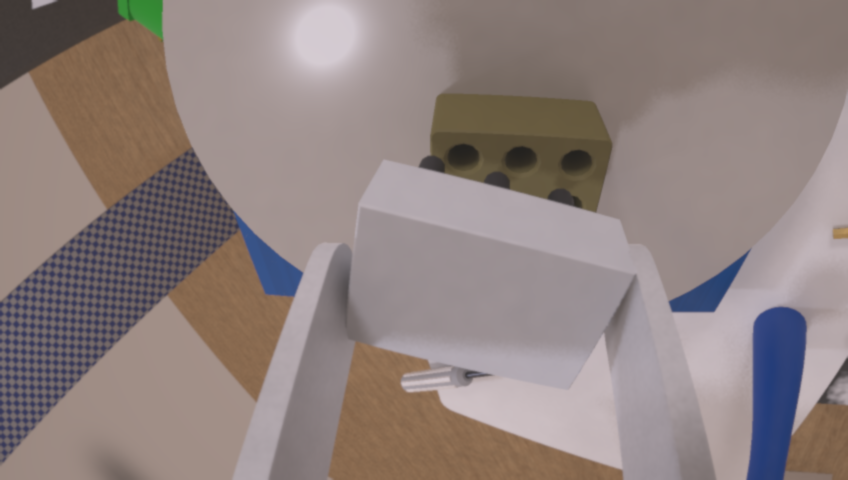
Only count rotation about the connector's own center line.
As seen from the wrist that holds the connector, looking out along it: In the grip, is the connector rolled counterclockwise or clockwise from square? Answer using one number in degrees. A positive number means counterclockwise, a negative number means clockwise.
-14
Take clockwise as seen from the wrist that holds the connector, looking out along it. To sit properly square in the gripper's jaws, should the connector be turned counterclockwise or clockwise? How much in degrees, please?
counterclockwise, 14°
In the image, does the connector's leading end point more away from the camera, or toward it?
away
